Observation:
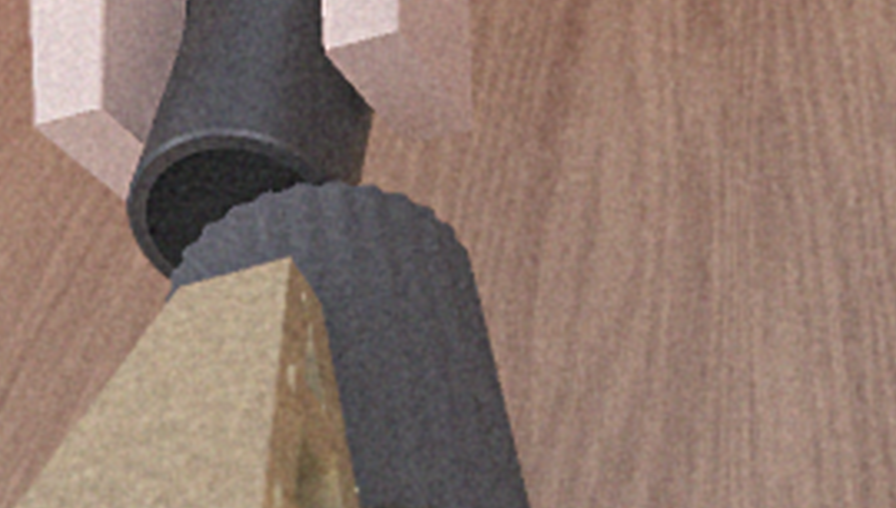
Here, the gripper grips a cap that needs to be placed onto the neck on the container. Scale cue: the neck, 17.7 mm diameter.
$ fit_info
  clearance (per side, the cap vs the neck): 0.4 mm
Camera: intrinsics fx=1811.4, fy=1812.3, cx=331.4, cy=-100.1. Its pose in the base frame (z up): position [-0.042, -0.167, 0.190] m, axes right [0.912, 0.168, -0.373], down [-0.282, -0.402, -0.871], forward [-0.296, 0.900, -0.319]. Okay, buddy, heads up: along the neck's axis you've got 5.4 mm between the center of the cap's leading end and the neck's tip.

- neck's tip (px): (237, 223)
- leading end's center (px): (321, 298)
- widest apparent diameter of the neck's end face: 227 px
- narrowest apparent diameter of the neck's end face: 174 px
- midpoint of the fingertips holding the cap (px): (331, 419)
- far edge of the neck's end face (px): (219, 306)
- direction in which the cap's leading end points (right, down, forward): [-0.11, -0.54, 0.84]
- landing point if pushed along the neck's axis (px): (330, 251)
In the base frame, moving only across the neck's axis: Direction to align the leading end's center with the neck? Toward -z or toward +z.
+z
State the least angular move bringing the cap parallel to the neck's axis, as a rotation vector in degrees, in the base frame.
[-8, 1, -11]
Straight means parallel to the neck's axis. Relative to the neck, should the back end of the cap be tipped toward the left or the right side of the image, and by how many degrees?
Toward the left side, 14 degrees
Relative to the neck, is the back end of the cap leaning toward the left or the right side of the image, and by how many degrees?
Toward the right side, 14 degrees
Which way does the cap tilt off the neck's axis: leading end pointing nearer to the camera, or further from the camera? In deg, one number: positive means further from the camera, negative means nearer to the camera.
-1
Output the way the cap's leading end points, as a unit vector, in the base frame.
[-0.19, 0.95, 0.24]
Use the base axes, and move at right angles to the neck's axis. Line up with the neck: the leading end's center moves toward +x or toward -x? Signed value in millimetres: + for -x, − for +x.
+6.0
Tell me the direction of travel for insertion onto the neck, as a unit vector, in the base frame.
[0.00, 1.00, 0.10]
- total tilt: 14°
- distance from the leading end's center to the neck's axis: 7.6 mm
